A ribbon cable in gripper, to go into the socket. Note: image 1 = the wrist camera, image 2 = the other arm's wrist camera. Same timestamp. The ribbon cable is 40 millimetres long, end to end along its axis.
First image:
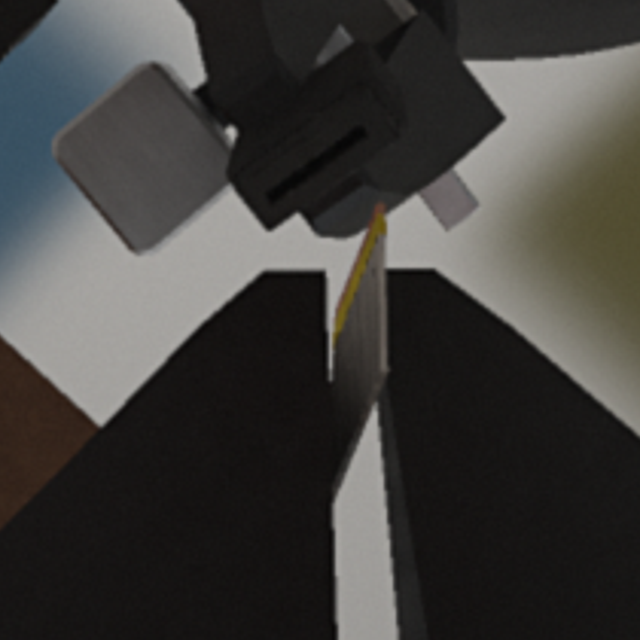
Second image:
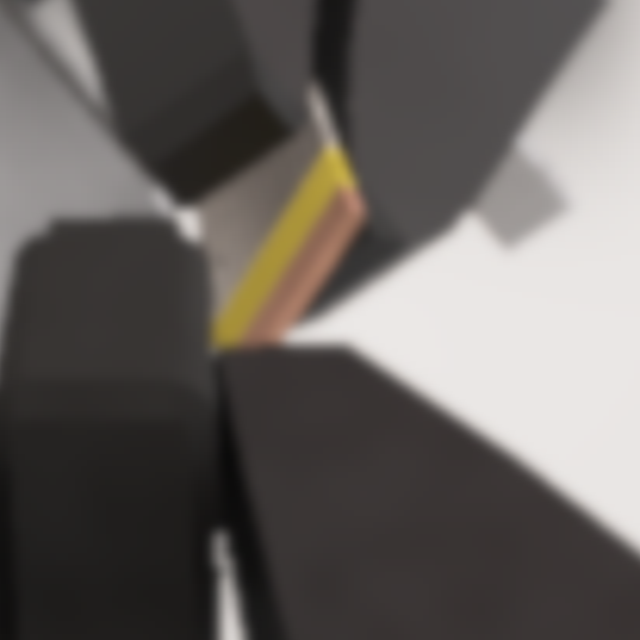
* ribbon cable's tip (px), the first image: [360, 258]
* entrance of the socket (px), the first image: [316, 164]
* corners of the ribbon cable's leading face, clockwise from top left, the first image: [378, 201], [385, 204], [342, 313], [335, 310]
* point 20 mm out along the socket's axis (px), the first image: [312, 229]
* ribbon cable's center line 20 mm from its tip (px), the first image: [357, 334]
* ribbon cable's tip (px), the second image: [294, 309]
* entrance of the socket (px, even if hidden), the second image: [121, 386]
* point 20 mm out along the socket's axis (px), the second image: [130, 241]
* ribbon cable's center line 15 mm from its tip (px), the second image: [267, 209]
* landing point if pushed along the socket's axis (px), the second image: [301, 370]
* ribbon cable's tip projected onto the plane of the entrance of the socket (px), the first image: [358, 231]

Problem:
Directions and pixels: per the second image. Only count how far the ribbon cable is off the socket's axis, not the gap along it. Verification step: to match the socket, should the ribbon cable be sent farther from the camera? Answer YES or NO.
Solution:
YES

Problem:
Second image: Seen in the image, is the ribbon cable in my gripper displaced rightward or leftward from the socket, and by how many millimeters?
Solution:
Rightward, 9.6 mm

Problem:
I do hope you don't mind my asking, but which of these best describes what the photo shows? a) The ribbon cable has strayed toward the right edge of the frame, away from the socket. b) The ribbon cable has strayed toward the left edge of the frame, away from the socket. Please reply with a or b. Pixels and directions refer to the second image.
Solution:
a

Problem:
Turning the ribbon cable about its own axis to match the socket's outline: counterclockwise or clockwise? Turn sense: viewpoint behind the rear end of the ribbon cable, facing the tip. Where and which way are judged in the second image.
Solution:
clockwise

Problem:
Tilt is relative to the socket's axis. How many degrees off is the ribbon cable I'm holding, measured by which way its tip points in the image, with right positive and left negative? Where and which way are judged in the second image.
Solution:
4°

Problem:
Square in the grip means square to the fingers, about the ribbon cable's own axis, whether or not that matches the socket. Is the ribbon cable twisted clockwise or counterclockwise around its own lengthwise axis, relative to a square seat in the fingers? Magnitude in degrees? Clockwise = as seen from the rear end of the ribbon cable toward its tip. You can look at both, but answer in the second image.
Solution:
22° clockwise

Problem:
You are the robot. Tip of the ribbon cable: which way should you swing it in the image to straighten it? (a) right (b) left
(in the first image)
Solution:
b

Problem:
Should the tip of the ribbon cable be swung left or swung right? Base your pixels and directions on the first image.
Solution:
It should be swung left.
